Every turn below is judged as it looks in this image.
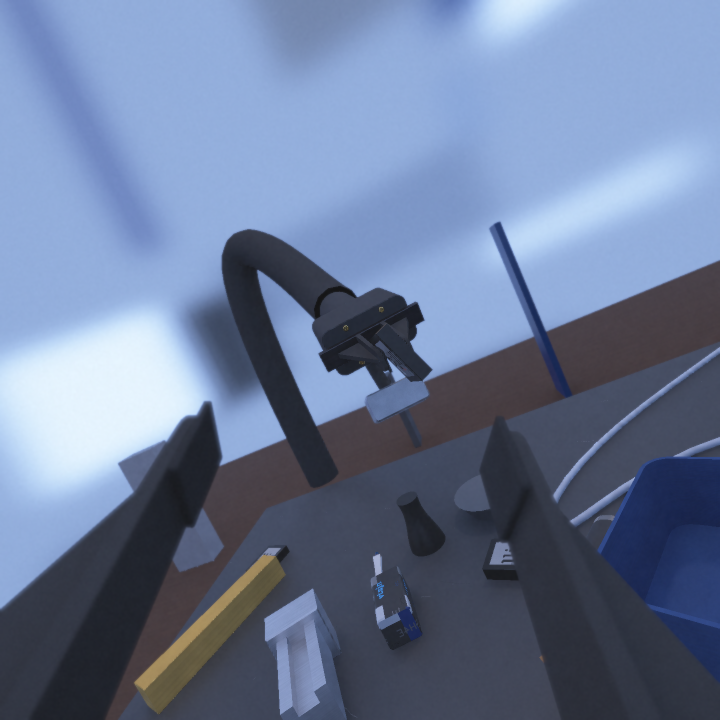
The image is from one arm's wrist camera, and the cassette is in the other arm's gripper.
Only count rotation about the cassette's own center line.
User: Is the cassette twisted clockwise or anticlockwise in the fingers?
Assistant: Anticlockwise
